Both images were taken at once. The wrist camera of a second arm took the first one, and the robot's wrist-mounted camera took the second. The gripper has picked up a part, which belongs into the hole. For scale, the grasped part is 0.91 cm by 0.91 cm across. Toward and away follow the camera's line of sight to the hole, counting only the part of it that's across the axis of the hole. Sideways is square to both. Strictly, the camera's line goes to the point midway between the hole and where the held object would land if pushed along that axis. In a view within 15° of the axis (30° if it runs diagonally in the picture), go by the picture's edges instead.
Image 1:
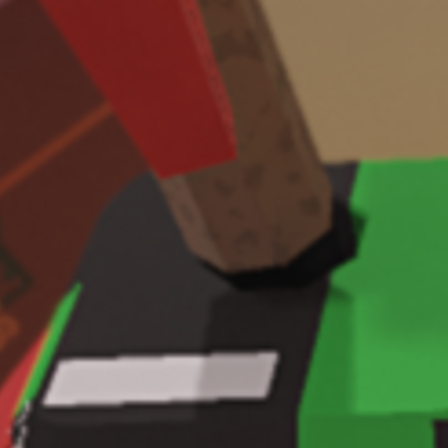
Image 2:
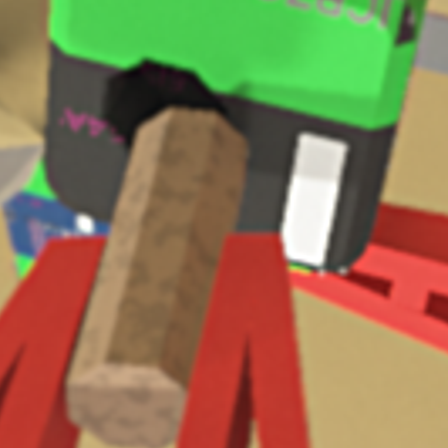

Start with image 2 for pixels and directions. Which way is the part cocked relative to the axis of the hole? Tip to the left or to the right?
Left
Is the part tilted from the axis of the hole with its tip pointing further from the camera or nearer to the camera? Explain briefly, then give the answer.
If it were straight, the part would be seen about 37° from end-on
It's seen about 41° from end-on
Its rear end leans 41 - 37 = 4° further from the camera, so its tip points nearer to the camera
Final answer: Nearer
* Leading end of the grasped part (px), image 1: (262, 219)
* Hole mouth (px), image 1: (284, 238)
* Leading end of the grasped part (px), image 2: (193, 152)
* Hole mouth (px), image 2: (164, 116)
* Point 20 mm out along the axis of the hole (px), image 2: (99, 251)
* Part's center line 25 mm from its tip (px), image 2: (142, 364)
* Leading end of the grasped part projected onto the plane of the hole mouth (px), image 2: (205, 125)
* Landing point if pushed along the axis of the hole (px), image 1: (275, 271)
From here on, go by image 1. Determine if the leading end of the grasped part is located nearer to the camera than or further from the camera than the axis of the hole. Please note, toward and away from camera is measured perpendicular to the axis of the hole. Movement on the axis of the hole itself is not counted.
Nearer
